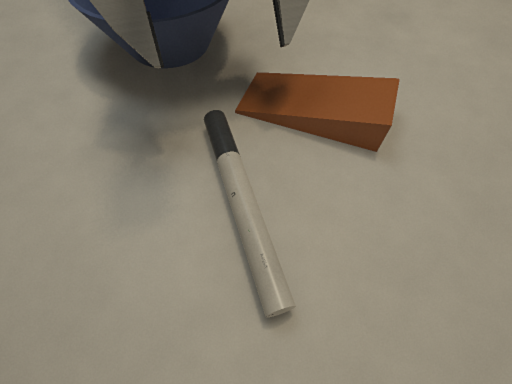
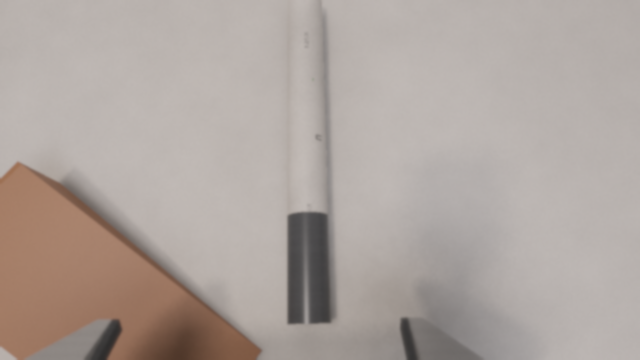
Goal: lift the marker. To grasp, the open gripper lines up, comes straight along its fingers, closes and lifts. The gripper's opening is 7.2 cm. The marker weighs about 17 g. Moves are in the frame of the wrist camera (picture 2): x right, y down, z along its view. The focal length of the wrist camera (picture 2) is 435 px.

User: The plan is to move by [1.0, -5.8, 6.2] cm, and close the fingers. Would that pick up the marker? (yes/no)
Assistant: no

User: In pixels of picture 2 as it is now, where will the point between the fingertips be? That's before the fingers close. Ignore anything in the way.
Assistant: [307, 126]

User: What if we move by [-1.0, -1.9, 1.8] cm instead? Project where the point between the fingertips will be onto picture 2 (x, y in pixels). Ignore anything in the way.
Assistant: [236, 239]

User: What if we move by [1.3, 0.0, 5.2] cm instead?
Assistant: [313, 277]

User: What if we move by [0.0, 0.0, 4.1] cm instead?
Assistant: [276, 284]

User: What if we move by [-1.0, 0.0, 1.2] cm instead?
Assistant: [231, 309]
